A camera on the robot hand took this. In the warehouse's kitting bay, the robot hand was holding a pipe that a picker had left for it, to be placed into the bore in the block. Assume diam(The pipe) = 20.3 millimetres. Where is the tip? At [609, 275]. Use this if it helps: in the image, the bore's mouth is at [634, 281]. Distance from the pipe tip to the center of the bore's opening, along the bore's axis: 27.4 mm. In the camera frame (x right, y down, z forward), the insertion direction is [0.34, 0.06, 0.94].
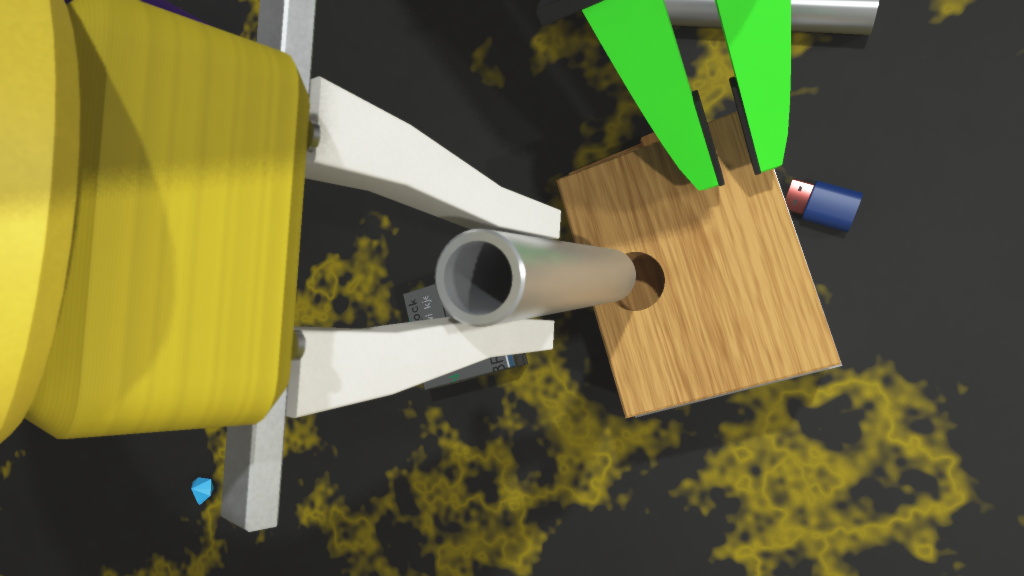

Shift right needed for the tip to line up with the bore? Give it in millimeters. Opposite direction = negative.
4.9
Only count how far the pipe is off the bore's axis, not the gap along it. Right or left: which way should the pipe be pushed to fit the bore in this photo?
It should be pushed to the right.
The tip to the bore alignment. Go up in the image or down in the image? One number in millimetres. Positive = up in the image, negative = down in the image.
-0.3
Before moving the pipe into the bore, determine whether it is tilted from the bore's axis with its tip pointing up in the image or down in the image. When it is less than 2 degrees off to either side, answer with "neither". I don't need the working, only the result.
Up
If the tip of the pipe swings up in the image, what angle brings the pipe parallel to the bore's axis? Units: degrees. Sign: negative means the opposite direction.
-5
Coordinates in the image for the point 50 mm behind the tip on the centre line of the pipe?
[574, 276]
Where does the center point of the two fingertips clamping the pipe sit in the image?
[540, 279]
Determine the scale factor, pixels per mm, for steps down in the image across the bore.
2.4
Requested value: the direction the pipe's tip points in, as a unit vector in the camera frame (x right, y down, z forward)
[0.35, -0.03, 0.94]
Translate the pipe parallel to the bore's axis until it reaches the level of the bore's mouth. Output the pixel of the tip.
[622, 280]
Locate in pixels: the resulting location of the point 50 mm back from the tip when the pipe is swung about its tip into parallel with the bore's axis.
[575, 262]
